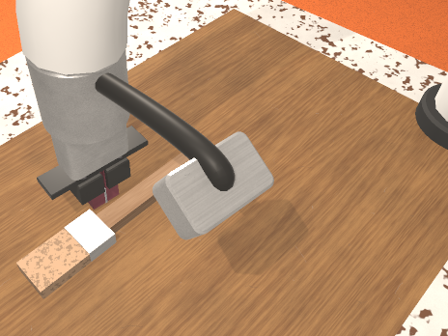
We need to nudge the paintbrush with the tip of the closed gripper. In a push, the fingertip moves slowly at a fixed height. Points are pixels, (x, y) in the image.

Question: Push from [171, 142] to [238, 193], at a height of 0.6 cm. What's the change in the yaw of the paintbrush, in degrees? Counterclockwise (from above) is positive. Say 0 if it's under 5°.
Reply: -32
